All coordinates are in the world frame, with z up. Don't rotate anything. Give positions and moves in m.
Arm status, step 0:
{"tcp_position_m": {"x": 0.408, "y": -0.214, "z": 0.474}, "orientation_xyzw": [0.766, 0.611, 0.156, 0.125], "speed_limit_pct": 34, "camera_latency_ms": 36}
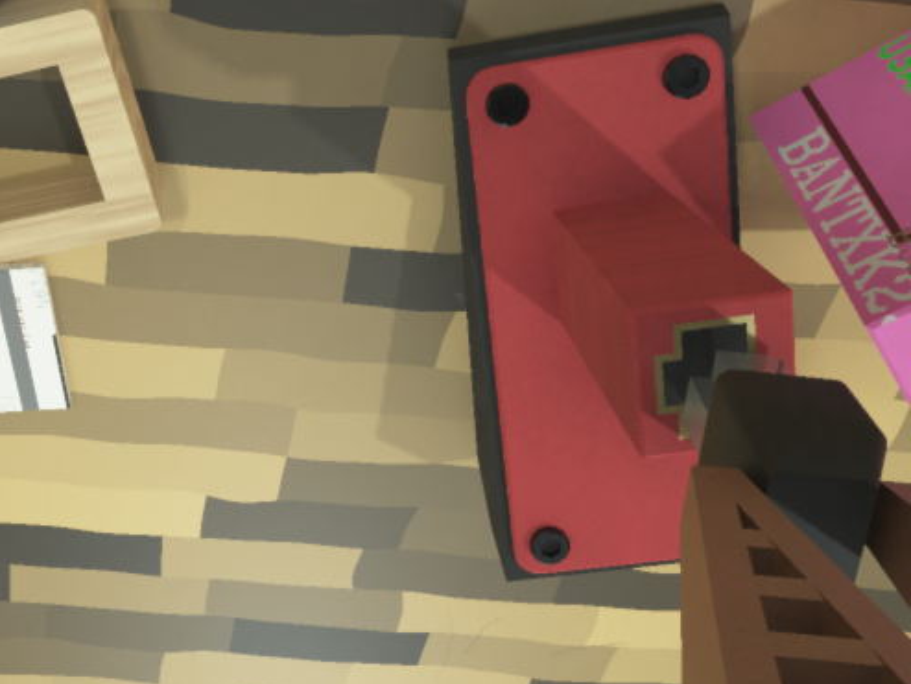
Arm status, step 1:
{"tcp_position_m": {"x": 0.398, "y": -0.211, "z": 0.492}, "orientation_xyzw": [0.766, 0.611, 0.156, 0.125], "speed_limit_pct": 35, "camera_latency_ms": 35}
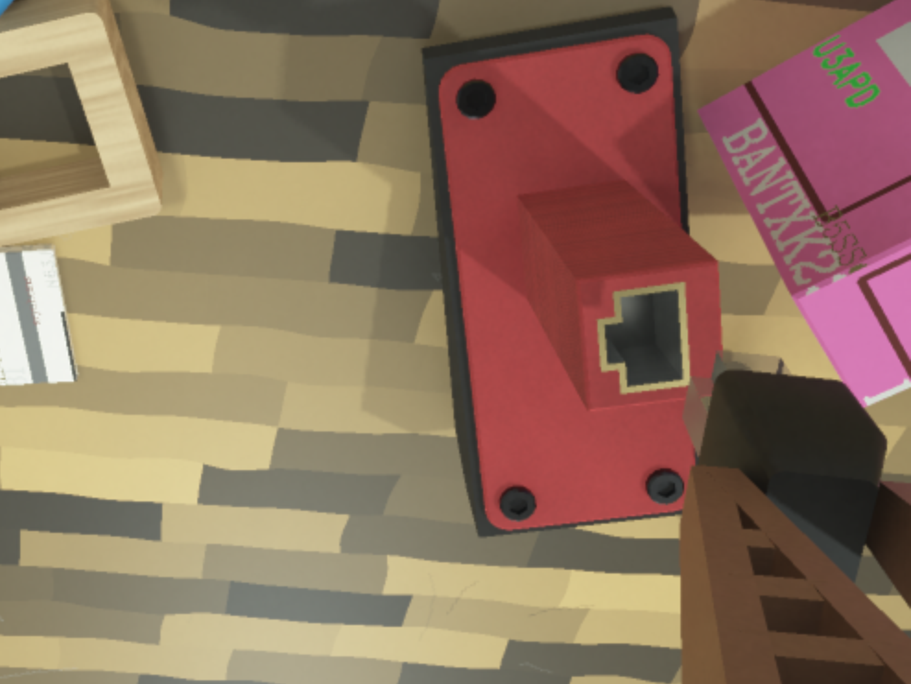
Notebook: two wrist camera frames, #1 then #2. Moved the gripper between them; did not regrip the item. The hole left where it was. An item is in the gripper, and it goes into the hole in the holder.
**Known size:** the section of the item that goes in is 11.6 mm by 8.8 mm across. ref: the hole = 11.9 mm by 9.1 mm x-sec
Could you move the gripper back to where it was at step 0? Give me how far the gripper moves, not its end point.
{"x": 0.010, "y": -0.003, "z": -0.018}
